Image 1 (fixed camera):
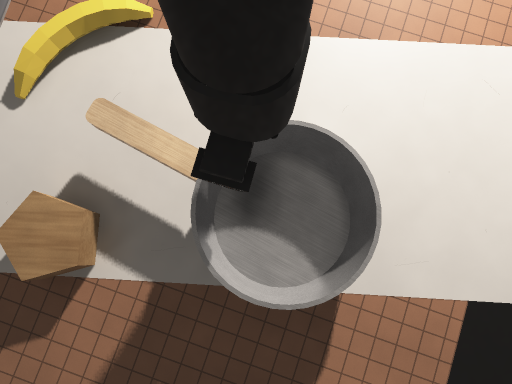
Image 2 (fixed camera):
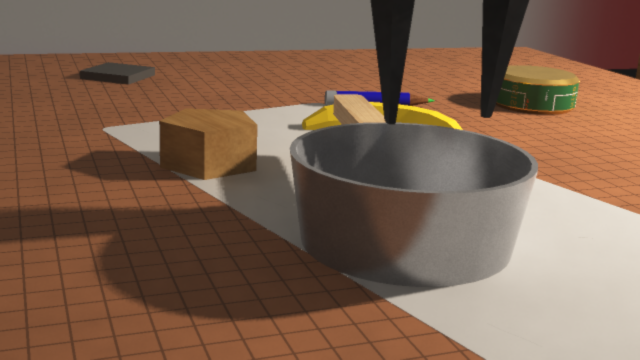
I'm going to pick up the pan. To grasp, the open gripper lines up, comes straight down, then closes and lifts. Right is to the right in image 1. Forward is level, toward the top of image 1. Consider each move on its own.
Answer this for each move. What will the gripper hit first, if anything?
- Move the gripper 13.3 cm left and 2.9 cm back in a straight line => Nothing
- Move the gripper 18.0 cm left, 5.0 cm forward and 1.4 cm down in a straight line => Nothing
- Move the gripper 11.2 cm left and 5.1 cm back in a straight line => Nothing
